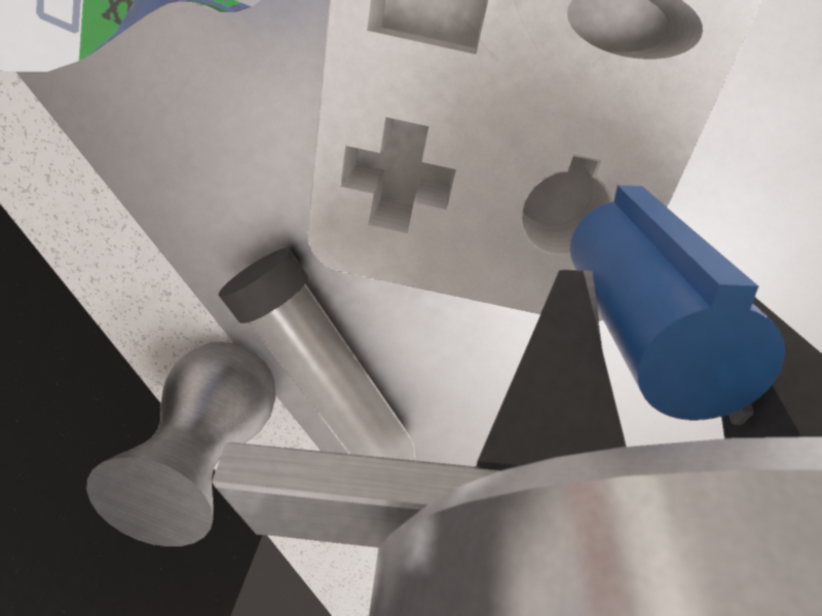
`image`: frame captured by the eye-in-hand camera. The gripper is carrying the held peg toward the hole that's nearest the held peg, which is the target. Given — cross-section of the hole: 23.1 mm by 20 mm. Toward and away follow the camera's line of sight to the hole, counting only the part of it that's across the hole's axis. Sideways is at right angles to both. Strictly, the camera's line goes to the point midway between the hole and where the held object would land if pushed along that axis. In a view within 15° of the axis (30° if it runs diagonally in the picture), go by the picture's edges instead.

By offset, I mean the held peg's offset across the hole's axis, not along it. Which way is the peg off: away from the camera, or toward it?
away
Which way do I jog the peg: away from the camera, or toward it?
toward
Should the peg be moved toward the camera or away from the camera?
toward the camera
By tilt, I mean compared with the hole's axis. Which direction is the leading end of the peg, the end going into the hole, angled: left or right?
left
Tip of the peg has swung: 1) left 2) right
1
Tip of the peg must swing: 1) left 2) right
2
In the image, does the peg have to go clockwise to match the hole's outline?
Yes.
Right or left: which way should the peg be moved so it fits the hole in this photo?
left
